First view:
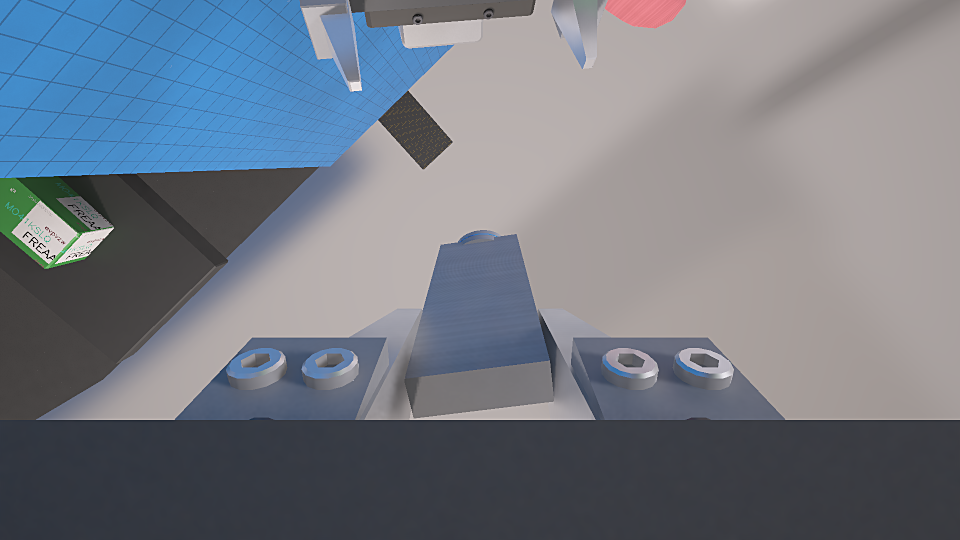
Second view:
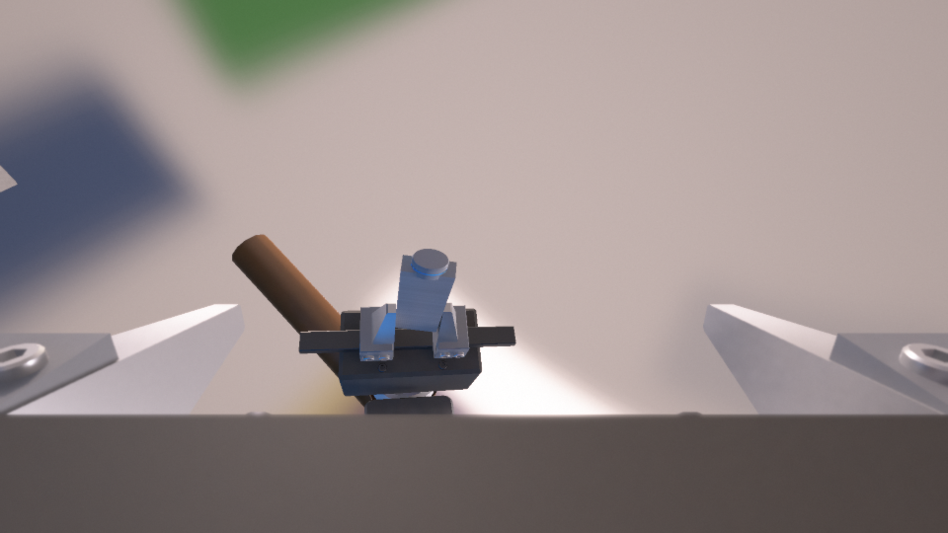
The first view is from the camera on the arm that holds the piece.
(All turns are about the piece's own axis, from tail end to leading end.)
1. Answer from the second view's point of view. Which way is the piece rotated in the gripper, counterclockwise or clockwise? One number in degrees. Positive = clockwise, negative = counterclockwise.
+8.5
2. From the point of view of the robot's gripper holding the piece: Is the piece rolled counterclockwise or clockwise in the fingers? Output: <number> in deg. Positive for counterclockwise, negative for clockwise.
+8.5
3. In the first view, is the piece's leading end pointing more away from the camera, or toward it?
away
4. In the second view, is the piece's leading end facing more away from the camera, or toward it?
toward
